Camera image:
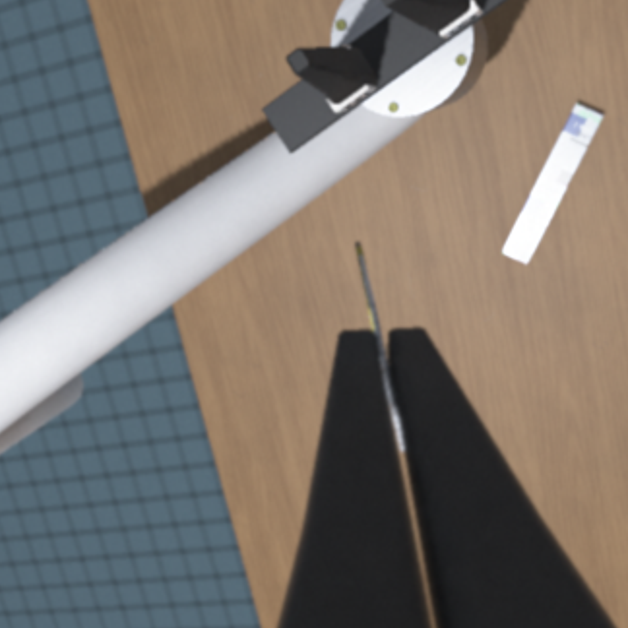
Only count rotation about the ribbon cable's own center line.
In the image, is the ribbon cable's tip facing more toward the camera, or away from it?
away

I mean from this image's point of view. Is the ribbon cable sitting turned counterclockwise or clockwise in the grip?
counterclockwise

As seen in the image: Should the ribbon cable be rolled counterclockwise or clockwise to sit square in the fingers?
clockwise

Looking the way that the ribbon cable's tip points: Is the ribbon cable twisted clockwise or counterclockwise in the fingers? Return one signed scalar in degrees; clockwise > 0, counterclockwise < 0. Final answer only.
-10.6
